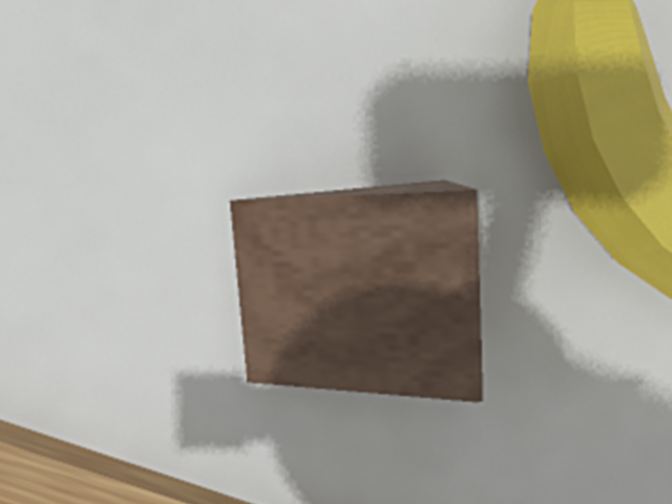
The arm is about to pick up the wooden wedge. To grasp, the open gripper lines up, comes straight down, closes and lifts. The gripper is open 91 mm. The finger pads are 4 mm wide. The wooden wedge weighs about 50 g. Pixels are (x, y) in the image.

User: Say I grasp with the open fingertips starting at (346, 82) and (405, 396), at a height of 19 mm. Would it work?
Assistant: Yes
